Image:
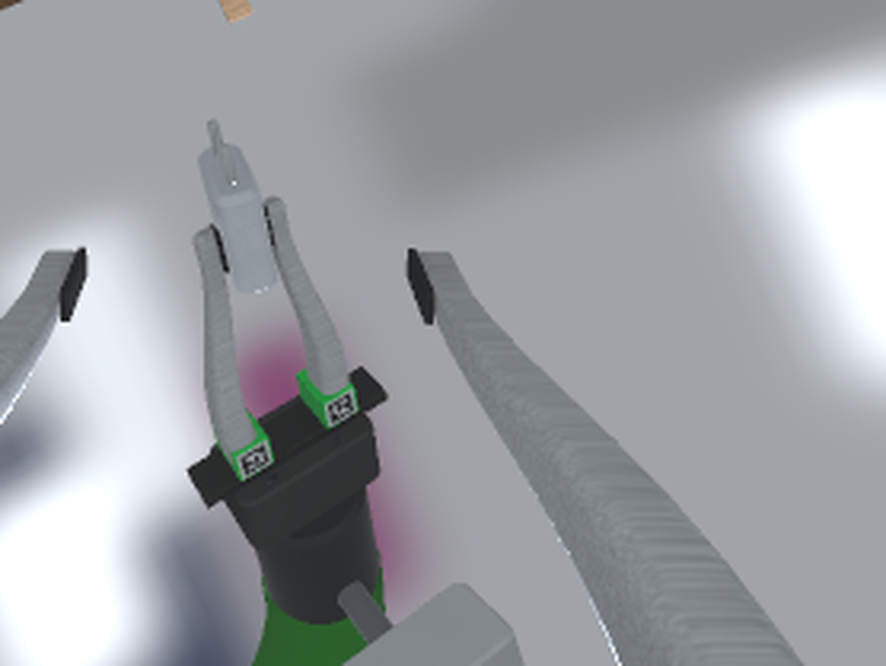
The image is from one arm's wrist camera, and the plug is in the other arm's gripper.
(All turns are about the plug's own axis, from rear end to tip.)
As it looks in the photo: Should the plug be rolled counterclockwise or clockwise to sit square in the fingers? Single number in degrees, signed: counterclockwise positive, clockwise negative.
14
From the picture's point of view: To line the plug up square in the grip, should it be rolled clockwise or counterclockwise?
Counterclockwise
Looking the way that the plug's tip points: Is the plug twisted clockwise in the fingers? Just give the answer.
No
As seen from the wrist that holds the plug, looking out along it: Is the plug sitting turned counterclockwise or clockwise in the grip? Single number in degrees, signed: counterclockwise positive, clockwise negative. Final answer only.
14
